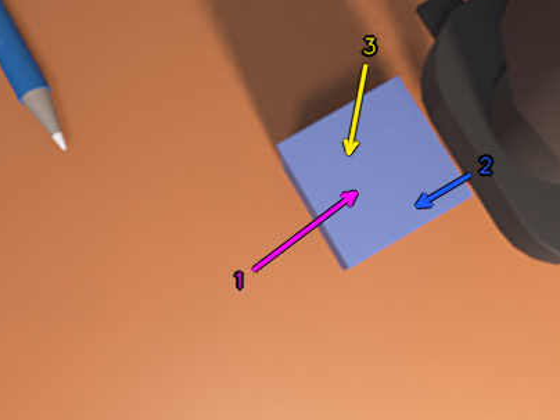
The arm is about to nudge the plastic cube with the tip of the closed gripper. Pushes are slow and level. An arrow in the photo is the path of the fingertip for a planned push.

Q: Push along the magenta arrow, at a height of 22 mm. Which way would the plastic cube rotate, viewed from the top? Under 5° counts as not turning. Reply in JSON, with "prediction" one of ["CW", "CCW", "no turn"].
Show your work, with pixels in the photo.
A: The push goes from (254, 269) to (355, 193).
In the photo, it goes mostly right.
The center of mass is at (368, 181).
The push's line passes through the center of mass.
Pushing right, through the center of mass, slides it with almost no turn.
Answer: {"prediction": "no turn"}
